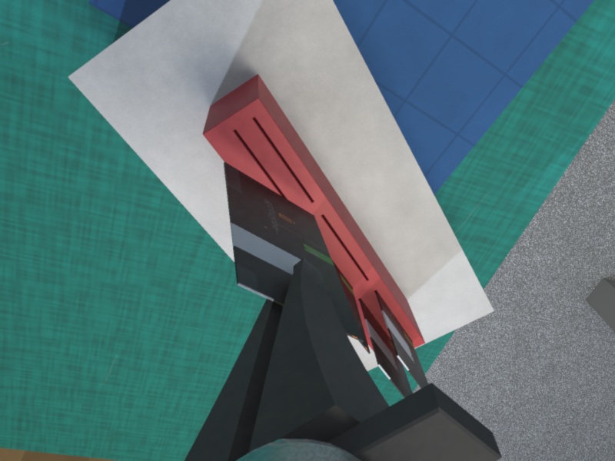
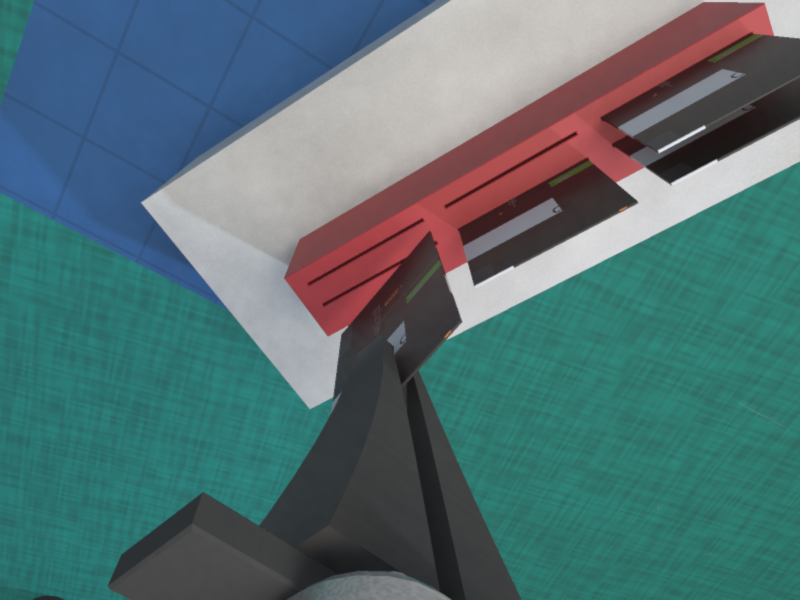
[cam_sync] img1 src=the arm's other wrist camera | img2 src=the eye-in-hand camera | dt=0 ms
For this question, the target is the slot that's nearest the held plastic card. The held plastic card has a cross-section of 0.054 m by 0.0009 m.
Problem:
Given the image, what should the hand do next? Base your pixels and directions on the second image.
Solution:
Swing the held plastic card's rear end 6° farther from the camera, pivoting on its tip. Twist it 20° clockwise, as seen from its rear end. Shift the held plastic card 2.8 mm left and 2.0 mm farther from the camera. Then guide it straight in.

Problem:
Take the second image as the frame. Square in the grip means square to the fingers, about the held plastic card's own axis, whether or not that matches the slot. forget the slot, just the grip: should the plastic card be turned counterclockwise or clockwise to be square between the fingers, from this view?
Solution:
clockwise
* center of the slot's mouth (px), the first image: (266, 173)
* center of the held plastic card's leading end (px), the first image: (271, 190)
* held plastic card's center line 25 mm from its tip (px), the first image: (278, 217)
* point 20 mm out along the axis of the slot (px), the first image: (267, 192)
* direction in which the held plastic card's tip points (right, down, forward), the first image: [-0.19, -0.55, 0.81]
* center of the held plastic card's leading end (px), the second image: (384, 284)
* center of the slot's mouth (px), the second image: (378, 274)
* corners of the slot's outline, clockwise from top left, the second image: (323, 303), (433, 242), (435, 245), (325, 305)
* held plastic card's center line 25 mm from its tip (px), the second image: (385, 308)
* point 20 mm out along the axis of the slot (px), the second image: (376, 296)
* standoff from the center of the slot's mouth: 13.1 mm
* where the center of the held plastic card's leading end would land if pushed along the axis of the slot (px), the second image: (385, 270)
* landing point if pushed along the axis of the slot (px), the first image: (270, 178)

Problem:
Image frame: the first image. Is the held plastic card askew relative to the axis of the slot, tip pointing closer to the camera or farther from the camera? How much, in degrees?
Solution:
2° closer

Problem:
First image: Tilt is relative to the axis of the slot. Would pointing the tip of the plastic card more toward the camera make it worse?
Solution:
Yes

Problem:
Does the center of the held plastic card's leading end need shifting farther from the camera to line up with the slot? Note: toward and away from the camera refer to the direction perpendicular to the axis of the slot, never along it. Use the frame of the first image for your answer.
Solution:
no

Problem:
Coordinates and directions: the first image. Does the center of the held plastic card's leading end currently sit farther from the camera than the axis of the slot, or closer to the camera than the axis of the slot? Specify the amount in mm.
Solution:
2.9 mm farther
